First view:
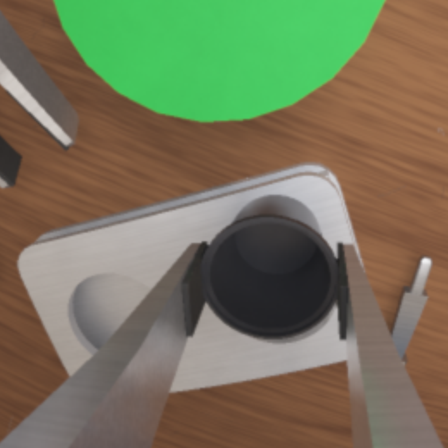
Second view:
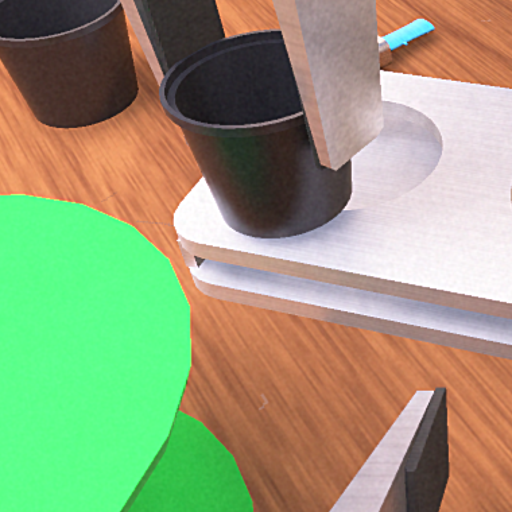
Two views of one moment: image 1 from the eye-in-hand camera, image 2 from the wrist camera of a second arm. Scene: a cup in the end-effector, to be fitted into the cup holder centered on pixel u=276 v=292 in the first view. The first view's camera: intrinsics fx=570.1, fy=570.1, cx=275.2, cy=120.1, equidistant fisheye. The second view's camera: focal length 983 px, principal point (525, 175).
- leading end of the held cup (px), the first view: (276, 236)
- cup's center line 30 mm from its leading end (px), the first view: (269, 281)
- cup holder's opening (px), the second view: (353, 151)
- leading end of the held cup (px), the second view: (286, 196)
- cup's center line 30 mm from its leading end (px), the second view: (258, 77)
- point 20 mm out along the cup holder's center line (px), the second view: (339, 78)
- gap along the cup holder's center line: 1.5 mm
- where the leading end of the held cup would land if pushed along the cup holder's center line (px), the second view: (287, 201)
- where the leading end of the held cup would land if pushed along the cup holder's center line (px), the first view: (276, 234)
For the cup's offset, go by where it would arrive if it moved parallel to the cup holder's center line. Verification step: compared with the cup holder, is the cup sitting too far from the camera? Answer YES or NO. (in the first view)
NO
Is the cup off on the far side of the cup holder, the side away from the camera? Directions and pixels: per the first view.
No
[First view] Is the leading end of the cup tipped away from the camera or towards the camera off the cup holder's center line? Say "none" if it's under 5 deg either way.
none
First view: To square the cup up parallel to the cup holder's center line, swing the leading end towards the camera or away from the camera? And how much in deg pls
away, 1.5 deg
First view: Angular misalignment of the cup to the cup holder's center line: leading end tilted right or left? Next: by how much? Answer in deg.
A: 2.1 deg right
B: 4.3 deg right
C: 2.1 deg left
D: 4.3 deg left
C
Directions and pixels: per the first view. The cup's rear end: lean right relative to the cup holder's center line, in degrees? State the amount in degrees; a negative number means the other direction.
+2.1
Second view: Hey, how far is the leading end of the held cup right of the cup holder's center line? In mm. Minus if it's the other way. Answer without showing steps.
-16.3
